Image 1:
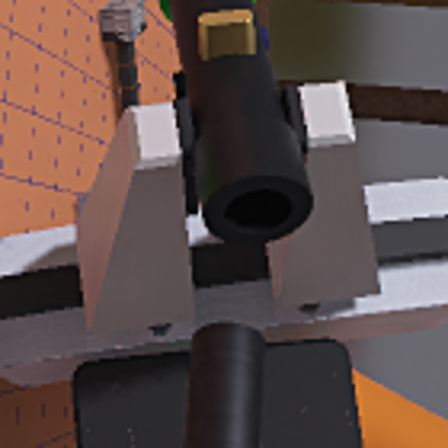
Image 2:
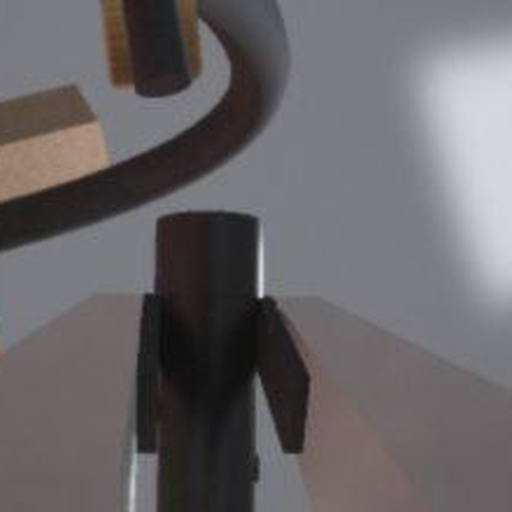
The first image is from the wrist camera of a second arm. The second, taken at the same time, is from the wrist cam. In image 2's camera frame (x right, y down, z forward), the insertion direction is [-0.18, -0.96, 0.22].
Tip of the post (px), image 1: (228, 341)
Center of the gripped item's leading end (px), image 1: (258, 211)
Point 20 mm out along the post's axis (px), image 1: (235, 209)
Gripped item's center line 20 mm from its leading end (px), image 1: (235, 107)
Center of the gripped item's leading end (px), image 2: (209, 221)
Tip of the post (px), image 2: (163, 86)
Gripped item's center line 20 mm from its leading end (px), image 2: (207, 365)
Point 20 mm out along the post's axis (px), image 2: (185, 215)
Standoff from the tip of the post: 21.8 mm
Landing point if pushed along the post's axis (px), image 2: (183, 77)
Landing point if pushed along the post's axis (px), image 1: (253, 353)
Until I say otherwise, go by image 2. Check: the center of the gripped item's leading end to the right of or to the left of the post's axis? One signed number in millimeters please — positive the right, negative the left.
3.2
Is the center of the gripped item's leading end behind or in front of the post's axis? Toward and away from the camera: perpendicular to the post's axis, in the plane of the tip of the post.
In front
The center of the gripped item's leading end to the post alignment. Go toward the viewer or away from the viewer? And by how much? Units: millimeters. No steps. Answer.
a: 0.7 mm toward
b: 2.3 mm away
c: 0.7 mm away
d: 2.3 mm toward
b
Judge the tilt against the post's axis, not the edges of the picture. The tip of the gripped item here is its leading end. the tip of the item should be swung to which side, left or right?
left
